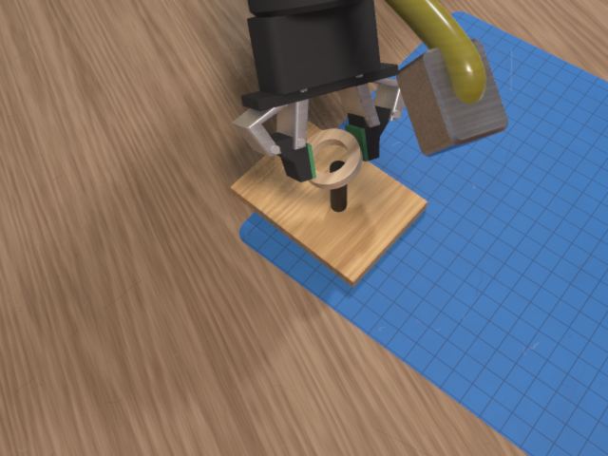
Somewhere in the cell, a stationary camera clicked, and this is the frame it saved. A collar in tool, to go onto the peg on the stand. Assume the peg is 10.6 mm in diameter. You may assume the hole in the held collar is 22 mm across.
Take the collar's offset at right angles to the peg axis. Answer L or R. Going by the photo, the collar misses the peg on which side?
L

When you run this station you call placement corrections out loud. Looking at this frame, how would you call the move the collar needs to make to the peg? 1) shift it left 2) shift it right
2

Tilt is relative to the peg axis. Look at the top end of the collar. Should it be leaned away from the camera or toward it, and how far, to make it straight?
Away from the camera, 6 degrees

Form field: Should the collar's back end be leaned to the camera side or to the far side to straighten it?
The back end should be leaned 6° to the far side.

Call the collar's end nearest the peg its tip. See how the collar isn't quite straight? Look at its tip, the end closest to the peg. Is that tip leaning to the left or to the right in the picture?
Right

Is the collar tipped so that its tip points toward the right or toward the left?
Its tip points toward the right.

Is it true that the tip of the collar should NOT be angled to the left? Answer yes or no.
no
